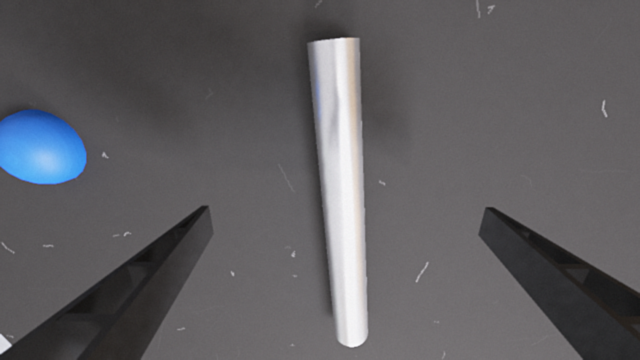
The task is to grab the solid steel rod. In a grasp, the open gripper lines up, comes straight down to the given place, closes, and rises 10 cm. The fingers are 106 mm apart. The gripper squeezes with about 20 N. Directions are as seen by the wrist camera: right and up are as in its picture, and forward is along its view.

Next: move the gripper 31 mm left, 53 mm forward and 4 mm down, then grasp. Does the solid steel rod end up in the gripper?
Yes

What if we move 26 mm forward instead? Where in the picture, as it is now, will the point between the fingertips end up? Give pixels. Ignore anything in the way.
[340, 213]

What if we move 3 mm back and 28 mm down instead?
[347, 296]

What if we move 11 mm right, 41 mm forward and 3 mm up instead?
[358, 204]

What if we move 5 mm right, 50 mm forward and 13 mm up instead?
[347, 184]

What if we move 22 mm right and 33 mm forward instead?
[382, 211]

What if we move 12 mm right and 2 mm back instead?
[377, 221]

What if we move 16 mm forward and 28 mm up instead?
[342, 153]
